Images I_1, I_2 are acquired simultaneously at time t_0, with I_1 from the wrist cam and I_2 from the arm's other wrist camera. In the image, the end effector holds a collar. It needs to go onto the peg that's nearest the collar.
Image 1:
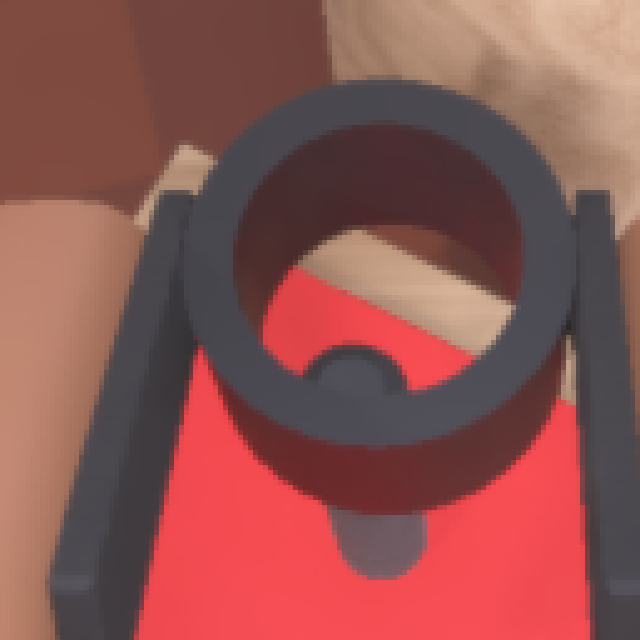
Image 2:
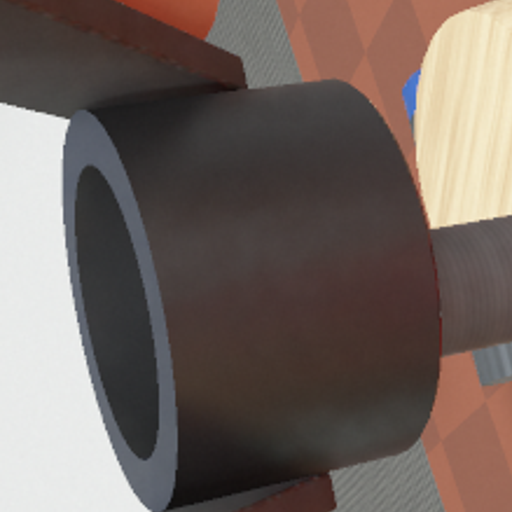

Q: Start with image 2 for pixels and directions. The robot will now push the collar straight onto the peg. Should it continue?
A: Yes. It's lined up and straight, so push it straight on.
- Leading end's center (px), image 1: [390, 345]
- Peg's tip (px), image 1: [351, 390]
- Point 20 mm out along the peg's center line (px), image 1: [328, 279]
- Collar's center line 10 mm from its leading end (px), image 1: [382, 290]
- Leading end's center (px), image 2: [358, 268]
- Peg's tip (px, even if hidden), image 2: [388, 302]
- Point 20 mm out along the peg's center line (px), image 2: [62, 366]
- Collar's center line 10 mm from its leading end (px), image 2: [207, 296]
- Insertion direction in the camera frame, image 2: [0.90, -0.18, 0.40]
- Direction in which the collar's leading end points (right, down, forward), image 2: [0.90, -0.18, 0.40]
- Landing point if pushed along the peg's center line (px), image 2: [361, 268]
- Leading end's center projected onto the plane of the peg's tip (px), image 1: [390, 345]
